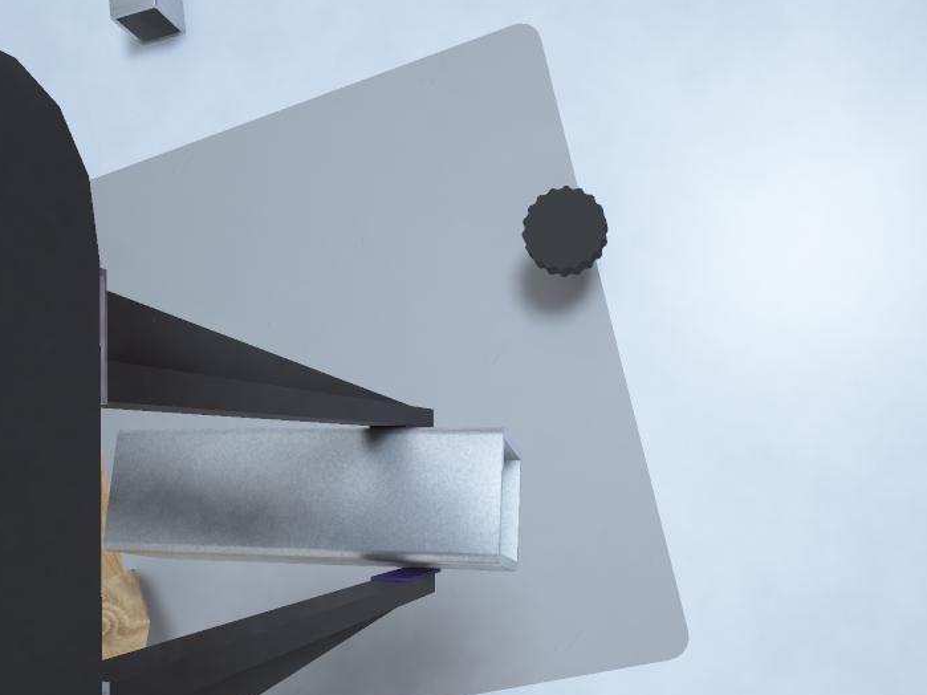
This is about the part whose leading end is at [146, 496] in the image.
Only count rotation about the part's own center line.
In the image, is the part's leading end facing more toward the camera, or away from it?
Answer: away
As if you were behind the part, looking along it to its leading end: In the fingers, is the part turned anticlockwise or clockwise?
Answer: clockwise
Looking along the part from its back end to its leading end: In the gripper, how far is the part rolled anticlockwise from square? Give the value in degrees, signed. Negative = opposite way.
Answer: -11
